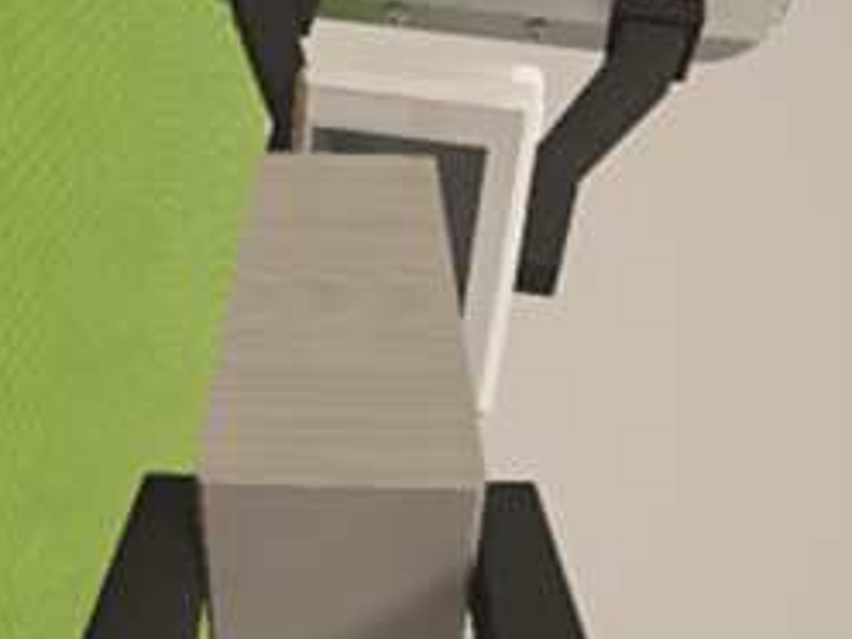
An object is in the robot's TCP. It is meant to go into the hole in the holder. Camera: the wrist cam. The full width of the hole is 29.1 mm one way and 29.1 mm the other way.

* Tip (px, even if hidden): (345, 230)
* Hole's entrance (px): (388, 223)
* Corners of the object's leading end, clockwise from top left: (265, 155), (428, 158), (418, 299), (269, 296)
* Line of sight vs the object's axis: 27°
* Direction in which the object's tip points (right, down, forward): [0.01, -0.57, 0.82]
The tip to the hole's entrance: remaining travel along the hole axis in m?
Hard to tell when looking along the axis: probably 0.000 to 0.010 m. A look from the side would settle it.
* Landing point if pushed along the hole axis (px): (351, 223)
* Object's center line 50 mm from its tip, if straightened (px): (269, 324)
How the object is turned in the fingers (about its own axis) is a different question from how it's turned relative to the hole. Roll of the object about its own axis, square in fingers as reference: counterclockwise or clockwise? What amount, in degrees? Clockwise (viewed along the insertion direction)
0°
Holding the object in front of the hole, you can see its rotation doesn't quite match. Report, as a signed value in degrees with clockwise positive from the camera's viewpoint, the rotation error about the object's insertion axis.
-3 degrees
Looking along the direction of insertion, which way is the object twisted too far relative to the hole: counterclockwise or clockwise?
counterclockwise
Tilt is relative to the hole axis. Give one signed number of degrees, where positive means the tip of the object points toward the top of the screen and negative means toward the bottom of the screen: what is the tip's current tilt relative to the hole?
14
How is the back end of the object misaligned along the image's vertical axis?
Tilted down
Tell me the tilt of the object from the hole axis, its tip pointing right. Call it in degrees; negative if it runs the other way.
-9
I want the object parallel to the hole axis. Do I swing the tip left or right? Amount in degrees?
Right, 9°
